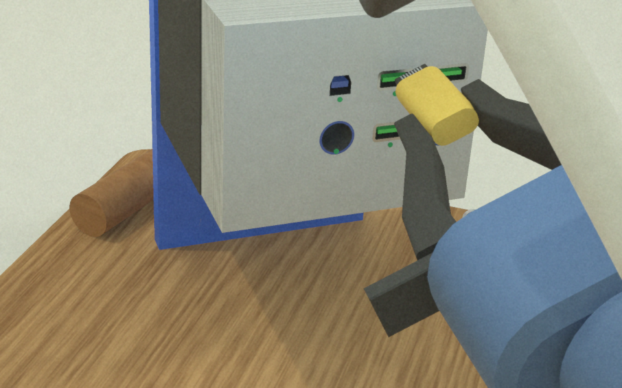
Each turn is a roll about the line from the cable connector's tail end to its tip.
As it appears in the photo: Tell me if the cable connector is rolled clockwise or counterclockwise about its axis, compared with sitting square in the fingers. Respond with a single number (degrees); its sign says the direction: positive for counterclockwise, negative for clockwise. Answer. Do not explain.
0

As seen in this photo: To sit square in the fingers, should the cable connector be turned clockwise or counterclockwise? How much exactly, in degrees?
0°

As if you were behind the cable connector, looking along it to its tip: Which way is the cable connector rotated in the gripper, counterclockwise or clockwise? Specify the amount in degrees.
0°
